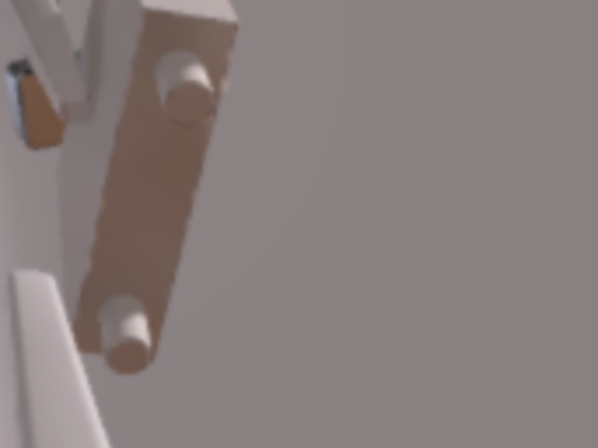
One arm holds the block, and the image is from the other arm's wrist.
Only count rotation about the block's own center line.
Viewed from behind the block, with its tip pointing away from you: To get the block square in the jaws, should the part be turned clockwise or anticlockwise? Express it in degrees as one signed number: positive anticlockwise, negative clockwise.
-18
